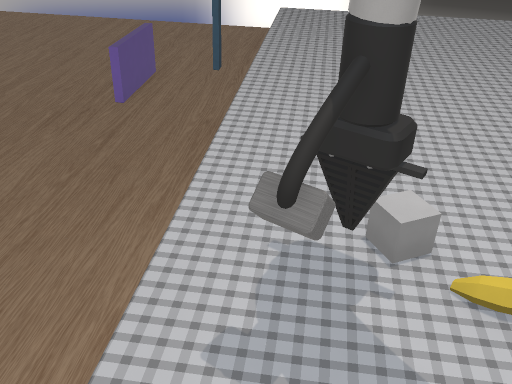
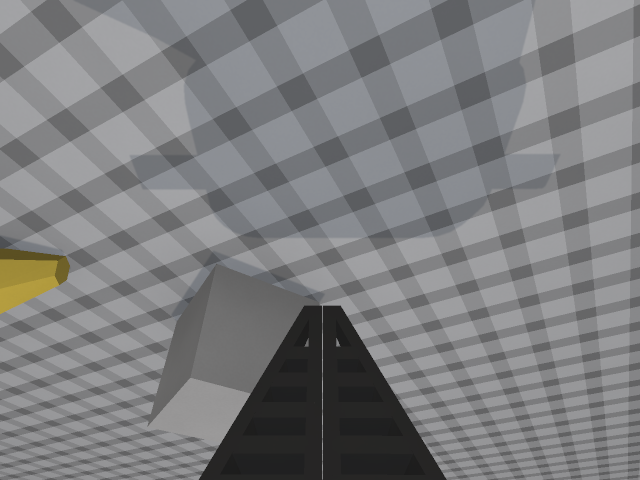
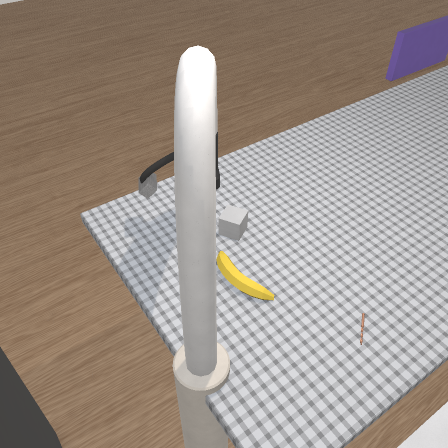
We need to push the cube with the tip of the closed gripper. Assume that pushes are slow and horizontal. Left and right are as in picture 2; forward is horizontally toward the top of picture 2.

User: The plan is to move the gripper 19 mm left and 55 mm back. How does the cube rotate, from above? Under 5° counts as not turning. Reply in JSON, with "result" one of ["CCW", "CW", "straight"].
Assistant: {"result": "CW"}

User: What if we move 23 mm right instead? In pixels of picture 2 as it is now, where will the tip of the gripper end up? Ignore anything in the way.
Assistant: [401, 312]
